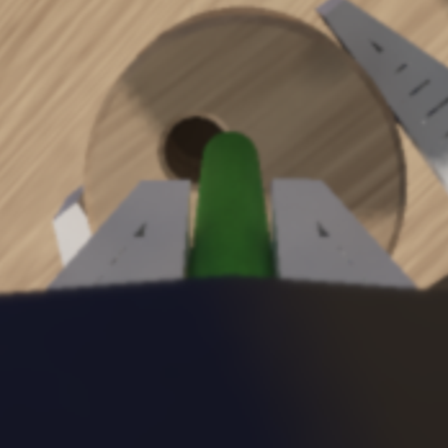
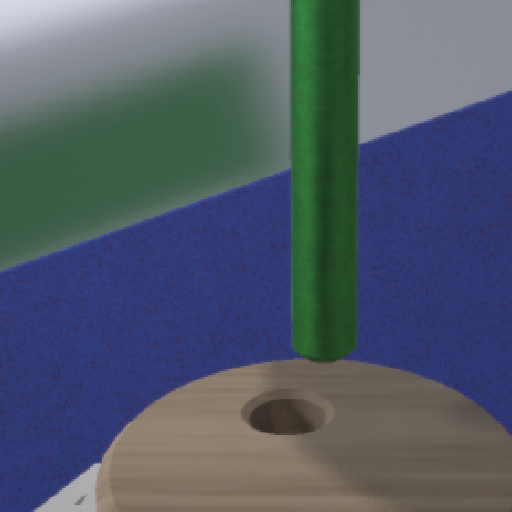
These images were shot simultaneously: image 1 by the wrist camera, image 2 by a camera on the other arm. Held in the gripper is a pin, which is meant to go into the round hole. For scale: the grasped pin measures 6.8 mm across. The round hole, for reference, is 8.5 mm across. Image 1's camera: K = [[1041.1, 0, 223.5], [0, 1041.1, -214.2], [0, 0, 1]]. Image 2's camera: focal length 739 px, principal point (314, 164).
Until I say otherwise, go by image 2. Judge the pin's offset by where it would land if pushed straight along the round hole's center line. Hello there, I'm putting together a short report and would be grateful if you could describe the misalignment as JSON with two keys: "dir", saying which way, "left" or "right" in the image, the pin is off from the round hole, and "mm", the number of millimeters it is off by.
{"dir": "right", "mm": 4}

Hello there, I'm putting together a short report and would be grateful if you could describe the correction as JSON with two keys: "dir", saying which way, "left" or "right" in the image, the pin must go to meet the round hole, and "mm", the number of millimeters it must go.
{"dir": "left", "mm": 4}

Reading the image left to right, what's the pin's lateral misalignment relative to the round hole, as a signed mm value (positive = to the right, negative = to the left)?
+4 mm

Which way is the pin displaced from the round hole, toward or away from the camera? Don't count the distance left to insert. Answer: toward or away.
toward

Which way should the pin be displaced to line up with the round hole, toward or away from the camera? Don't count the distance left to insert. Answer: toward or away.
away

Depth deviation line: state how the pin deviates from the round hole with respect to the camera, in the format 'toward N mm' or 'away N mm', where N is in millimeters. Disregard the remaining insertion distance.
toward 2 mm
